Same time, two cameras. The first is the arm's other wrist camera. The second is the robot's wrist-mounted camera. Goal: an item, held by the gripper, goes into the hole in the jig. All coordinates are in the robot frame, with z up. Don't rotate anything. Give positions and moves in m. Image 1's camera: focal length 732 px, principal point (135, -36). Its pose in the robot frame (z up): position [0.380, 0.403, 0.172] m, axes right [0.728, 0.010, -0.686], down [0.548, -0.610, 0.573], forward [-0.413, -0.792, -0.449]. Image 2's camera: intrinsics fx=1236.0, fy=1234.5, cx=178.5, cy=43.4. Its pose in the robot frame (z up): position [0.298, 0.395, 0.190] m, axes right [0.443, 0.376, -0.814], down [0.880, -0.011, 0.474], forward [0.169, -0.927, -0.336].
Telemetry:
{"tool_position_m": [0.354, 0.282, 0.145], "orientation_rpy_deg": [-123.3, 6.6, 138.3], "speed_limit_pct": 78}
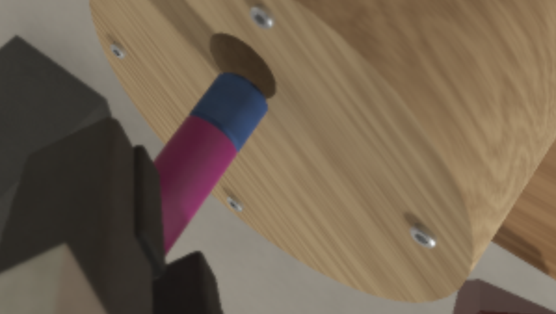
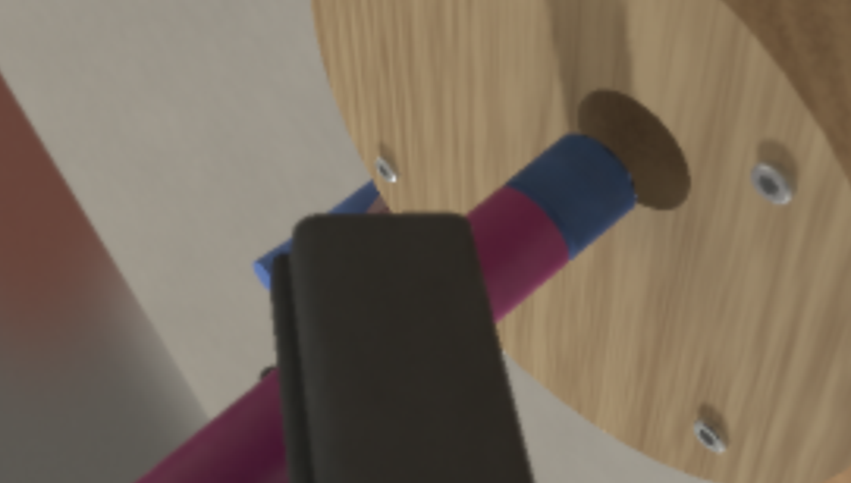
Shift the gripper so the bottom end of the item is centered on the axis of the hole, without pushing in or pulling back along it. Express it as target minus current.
[-0.002, 0.005, 0.000]
